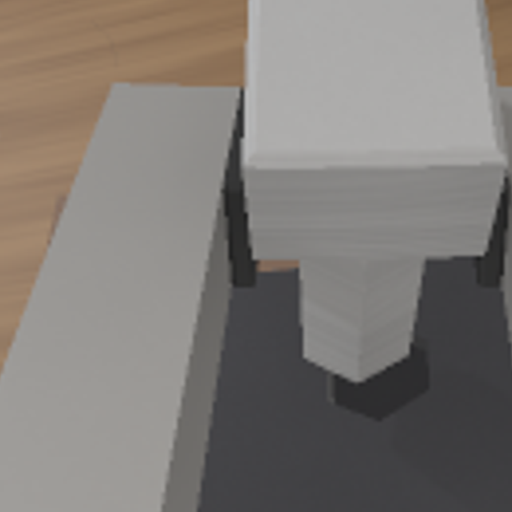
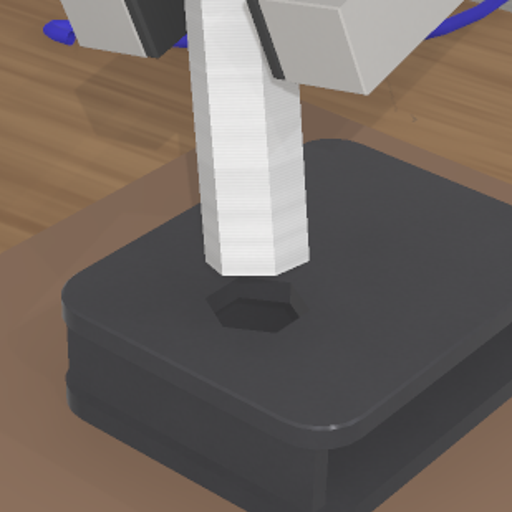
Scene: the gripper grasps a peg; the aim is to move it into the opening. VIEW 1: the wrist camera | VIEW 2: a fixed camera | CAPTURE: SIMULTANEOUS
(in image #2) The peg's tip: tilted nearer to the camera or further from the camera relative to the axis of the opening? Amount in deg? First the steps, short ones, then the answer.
If it were straight, the peg would be seen about 58° from end-on
It's seen about 72° from end-on
Its rear end leans 72 - 58 = 14° further from the camera, so its tip points nearer to the camera
So: 14° nearer

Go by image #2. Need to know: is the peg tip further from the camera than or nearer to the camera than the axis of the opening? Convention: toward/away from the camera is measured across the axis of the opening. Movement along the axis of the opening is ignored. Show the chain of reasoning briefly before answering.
Image #2: tip at (257, 261), opening at (257, 304)
Image #1: tip at (355, 330), opening at (377, 370)
Let g be the gap along the axis, d the offset away from image #2's camera, and s the offset to the right in image #2
s ≈ -0.2 mm
In image #2 it looks 6.1 mm out along the axis: 0.83 g + 0.56 d = 6.1
In image #1 it looks 6.0 mm out along the axis: 0.5 g - 0.81 d - 0.31 s = 6.0
Solving: g = 8.7 mm, d = -2.0 mm
So: Nearer

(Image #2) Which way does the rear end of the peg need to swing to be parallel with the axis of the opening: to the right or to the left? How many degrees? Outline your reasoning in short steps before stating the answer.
Tip at (257, 261)
30 mm back along its center line: (242, 51)
If it were straight, that would be at (262, 69)
The difference has a component of 20.5 px to the left
At about 7.47 px/mm, that's 20.5 / 7.47 = 2.7 mm
Its rear end leans asin(2.7 / 30) = 5° that way, so its tip points to the right
So: 5° right

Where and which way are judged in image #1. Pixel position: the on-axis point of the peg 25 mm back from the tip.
(360, 242)

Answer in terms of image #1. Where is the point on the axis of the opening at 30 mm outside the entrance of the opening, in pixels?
(324, 248)

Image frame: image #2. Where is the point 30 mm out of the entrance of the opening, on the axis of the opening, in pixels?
(262, 121)

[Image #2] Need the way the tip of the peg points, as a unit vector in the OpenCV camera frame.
[0.06, 0.92, 0.38]

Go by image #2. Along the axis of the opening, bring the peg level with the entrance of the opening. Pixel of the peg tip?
(255, 311)

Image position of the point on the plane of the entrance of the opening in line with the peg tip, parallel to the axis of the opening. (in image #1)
(369, 361)

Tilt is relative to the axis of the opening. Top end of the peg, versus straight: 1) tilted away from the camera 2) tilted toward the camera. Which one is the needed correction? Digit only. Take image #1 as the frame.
1
